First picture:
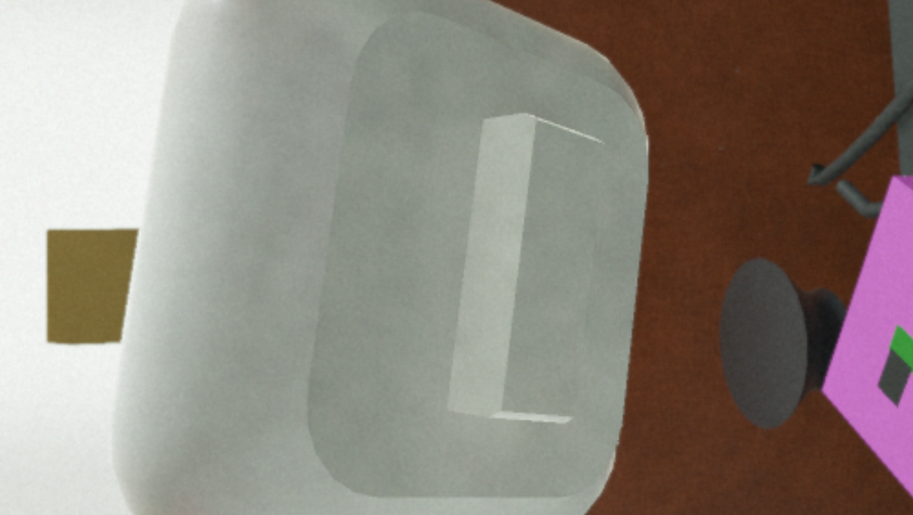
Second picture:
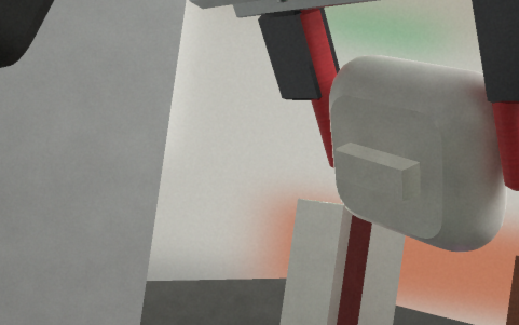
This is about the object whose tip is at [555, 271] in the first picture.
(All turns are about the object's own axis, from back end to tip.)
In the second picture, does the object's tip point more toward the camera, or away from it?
toward
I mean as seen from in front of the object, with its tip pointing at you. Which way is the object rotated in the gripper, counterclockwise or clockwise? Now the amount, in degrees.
clockwise, 9.1 deg
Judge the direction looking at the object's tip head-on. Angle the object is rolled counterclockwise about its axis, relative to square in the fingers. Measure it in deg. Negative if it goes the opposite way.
-9.1
